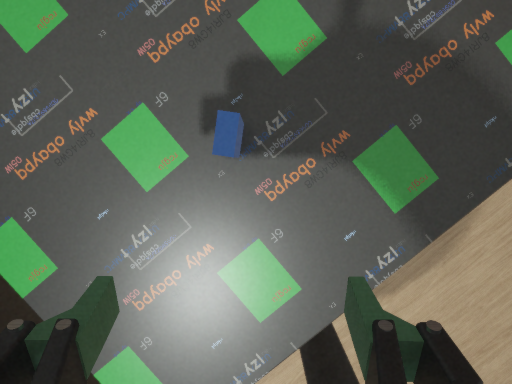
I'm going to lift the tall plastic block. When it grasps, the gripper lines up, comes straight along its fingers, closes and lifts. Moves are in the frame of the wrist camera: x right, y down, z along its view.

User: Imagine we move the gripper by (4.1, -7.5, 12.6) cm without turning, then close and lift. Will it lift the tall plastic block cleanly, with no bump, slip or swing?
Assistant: No.

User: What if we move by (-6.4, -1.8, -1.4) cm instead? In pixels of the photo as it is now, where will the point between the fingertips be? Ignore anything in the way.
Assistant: (48, 254)

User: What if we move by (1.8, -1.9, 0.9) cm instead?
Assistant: (274, 243)

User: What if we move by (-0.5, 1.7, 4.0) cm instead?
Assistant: (225, 307)

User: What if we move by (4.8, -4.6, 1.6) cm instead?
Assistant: (343, 178)

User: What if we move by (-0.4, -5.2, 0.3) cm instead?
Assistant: (222, 162)

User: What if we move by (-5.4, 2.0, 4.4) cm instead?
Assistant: (130, 310)

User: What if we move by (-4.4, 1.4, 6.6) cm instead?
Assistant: (161, 287)
